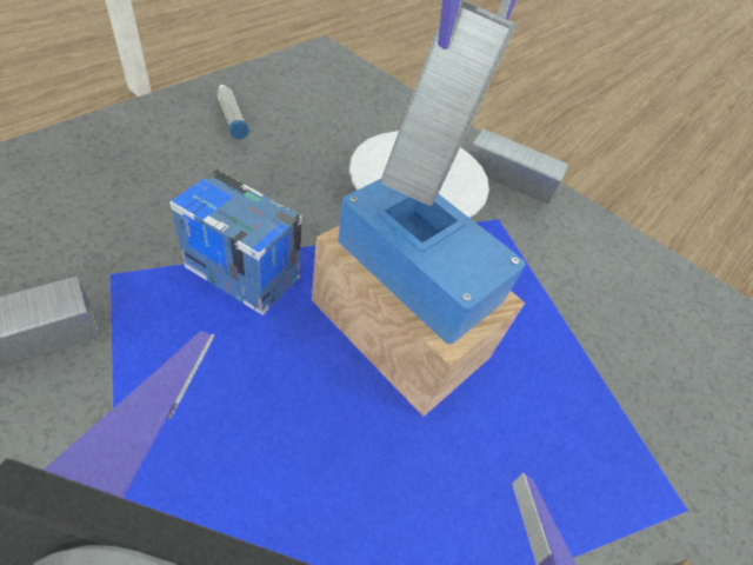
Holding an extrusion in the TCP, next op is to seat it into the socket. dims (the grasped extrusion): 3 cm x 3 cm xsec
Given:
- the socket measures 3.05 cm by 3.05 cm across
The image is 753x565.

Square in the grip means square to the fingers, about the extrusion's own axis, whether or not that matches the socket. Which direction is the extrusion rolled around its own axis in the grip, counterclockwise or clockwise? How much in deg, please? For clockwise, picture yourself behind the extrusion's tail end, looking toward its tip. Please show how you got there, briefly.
Across its tip, its midline runs from (386, 172) to (437, 196)
Square in the fingers, that would run from (392, 169) to (432, 199)
So it's rolled about 26° counterclockwise
Answer: counterclockwise, 26 deg
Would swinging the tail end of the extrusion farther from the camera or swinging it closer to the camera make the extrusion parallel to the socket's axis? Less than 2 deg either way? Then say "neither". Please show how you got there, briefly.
If it were straight, the extrusion would be seen about 51° from end-on
It's seen about 66° from end-on
Its tail end leans 66 - 51 = 15° farther from the camera, so its tip points closer to the camera
Answer: closer
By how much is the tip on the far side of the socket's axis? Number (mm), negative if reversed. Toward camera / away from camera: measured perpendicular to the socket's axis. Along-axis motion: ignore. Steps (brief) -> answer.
Tip at (412, 184), socket at (421, 215)
Gap along the axis ≈ 18.6 mm
Pushed straight in, it lands at (405, 209)
Its miss has a component of 1.5 px farther from the camera
Scale that way ≈ 1.19 px/mm
Offset = 1.5 / 1.19 = 1.3 mm
Answer: +1.3
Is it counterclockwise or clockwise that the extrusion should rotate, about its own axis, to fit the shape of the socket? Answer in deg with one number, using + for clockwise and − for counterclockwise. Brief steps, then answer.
Across its tip, its midline runs from (386, 172) to (437, 196)
Matched to the socket, that would run from (392, 169) to (432, 199)
So it's rolled about 26° counterclockwise
Answer: +26
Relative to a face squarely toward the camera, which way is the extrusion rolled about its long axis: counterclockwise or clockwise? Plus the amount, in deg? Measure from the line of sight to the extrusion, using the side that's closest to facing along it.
clockwise, 5 deg
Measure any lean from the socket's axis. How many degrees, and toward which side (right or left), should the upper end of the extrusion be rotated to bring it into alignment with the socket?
7° to the left
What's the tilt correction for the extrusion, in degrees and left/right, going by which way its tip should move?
7° right
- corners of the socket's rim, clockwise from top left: (383, 210), (420, 190), (458, 220), (422, 243)
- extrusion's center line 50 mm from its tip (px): (449, 94)
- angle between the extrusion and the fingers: 16 deg
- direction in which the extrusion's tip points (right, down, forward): [-0.32, 0.74, 0.59]
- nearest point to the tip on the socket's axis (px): (428, 190)
